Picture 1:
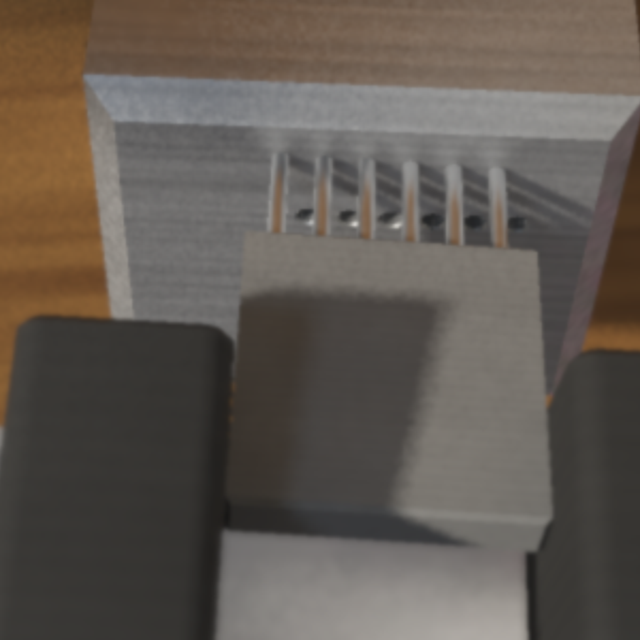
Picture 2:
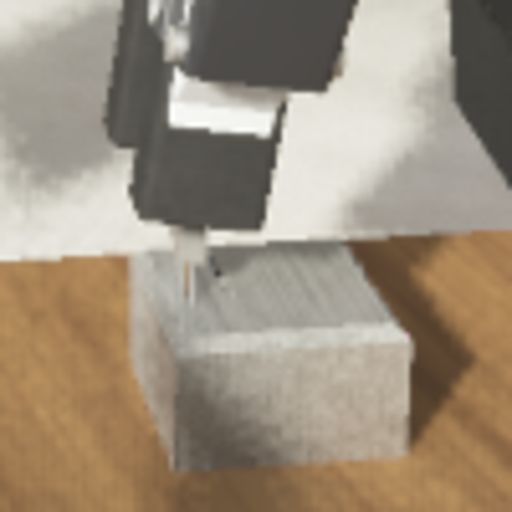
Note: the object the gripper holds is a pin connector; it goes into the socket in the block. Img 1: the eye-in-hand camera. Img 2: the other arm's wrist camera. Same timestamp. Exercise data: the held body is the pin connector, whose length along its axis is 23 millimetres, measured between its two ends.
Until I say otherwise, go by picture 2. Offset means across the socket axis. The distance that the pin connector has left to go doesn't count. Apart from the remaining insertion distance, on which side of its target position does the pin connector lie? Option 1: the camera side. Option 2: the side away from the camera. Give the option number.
1
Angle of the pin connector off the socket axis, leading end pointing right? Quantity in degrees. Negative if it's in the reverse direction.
0
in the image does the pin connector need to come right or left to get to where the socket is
right
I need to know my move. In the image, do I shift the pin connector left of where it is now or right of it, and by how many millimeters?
Right of it, 5.1 mm
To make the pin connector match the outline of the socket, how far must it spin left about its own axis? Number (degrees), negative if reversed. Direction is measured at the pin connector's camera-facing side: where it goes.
-3
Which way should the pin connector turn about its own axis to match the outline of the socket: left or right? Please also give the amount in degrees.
3 degrees right
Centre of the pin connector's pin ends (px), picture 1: [388, 165]
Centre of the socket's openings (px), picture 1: [411, 221]
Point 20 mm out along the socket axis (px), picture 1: [412, 520]
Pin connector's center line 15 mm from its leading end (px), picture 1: [387, 386]
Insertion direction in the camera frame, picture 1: [0.04, -0.76, 0.65]
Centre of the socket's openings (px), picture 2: [220, 276]
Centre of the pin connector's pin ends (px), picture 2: [183, 283]
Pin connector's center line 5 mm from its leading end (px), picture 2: [184, 250]
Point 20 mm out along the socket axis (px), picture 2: [222, 143]
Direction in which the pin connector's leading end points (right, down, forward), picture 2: [0.03, 0.95, 0.32]
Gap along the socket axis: 0.1 mm
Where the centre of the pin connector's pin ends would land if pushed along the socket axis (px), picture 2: [183, 284]
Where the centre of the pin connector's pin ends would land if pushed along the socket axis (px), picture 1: [388, 163]
